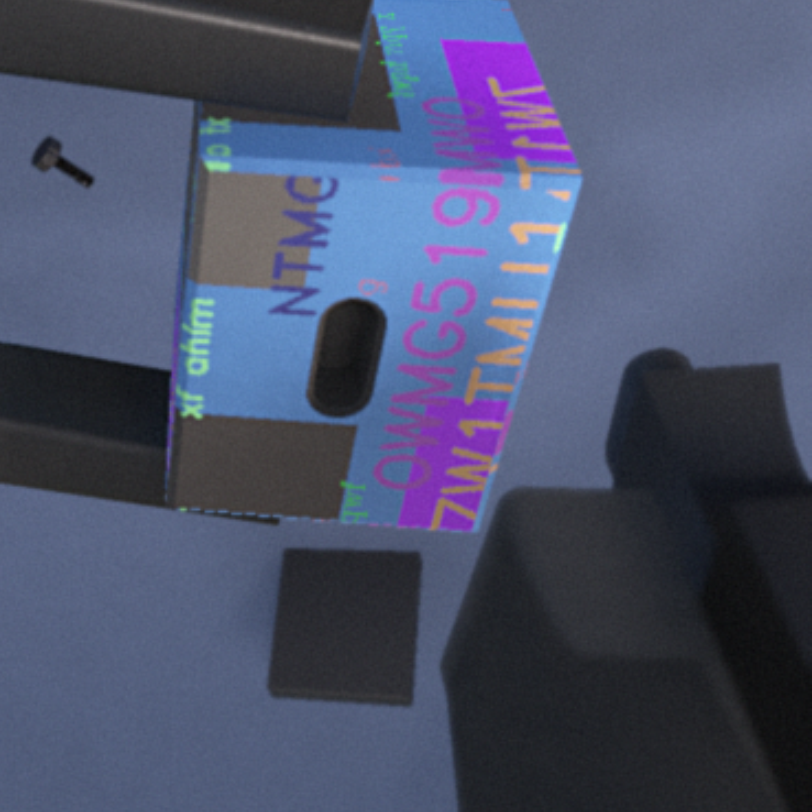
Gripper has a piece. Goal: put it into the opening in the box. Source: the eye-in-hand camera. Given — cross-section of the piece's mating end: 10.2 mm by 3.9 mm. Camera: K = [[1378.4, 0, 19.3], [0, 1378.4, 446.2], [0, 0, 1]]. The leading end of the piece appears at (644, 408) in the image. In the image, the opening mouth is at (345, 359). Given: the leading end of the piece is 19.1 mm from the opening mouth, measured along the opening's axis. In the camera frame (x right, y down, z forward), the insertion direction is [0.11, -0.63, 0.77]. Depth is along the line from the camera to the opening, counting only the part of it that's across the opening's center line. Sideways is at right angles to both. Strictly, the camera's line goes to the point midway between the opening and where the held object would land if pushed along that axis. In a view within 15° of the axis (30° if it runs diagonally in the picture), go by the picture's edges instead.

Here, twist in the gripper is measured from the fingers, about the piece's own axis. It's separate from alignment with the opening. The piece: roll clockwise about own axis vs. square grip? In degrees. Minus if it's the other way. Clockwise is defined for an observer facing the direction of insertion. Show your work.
Across its tip, its midline runs from (613, 410) to (675, 406)
Square in the fingers, that would run from (614, 407) to (674, 409)
So it's rolled about 7° counterclockwise
Final answer: -7
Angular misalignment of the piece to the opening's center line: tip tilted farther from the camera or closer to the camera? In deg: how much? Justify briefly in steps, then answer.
If it were straight, the piece would be seen about 40° from end-on
It's seen about 47° from end-on
Its tail end leans 47 - 40 = 7° farther from the camera, so its tip points closer to the camera
Final answer: Closer, 7°
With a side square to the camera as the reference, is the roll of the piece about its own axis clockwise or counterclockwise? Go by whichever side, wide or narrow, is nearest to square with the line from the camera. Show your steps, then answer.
Across its tip, its midline runs from (613, 410) to (675, 406)
Square to the camera, that would run from (614, 419) to (675, 396)
So it's rolled about 26° clockwise
Final answer: Clockwise
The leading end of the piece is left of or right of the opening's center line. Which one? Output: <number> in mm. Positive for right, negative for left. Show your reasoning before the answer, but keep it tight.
Tip at (644, 408), opening at (345, 359)
Gap along the axis ≈ 19.1 mm
Pushed straight in, it lands at (582, 249)
Its miss has a component of 255.2 px right
Scale that way ≈ 13.97 px/mm
Offset = 255.2 / 13.97 = 18.3 mm
Final answer: 18.3
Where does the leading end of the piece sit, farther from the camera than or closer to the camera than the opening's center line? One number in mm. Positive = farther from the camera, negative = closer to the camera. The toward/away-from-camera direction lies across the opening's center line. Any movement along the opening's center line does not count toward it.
-4.6
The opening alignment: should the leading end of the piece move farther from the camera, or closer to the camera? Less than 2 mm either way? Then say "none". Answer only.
Farther
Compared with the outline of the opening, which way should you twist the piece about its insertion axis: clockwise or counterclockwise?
Twist it clockwise.
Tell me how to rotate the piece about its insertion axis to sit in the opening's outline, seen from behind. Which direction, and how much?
Clockwise, 7 degrees
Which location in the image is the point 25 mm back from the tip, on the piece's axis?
(796, 753)
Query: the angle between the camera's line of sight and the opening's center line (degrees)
36°
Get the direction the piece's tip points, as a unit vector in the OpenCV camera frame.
[0.03, -0.69, 0.72]
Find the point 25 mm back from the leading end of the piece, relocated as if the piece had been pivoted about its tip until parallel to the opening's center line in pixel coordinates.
(768, 724)
